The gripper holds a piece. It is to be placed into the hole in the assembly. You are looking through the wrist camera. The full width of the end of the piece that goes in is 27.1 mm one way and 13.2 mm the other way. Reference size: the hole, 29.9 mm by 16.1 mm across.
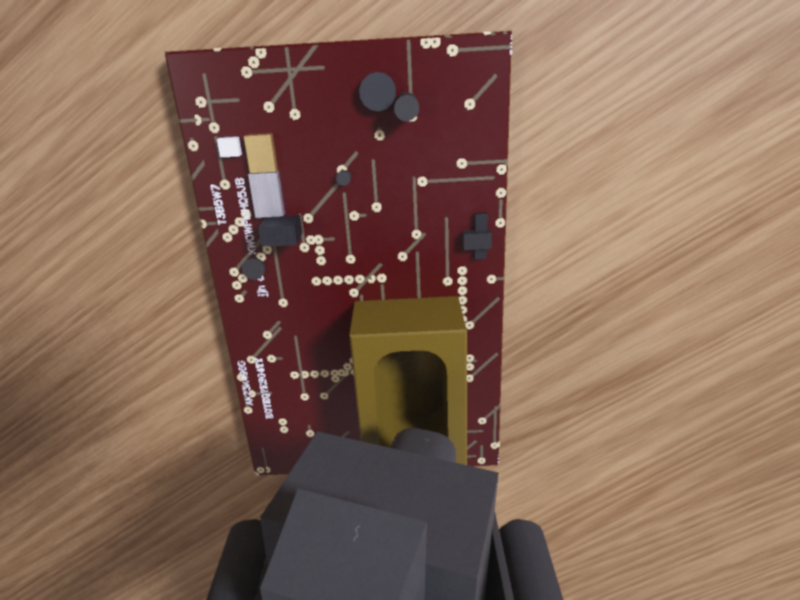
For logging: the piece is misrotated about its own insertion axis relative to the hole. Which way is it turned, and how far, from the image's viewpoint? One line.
clockwise 3 degrees
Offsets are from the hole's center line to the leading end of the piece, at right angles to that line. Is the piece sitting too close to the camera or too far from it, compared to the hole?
Too far
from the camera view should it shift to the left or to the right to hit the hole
to the left
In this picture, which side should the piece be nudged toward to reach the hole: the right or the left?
It should be nudged toward the left.
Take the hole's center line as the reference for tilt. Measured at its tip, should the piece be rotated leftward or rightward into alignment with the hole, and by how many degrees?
Leftward, 18°
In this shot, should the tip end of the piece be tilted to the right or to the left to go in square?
It should be tilted to the left.
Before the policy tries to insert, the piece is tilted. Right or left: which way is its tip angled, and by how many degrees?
Right, 18 degrees
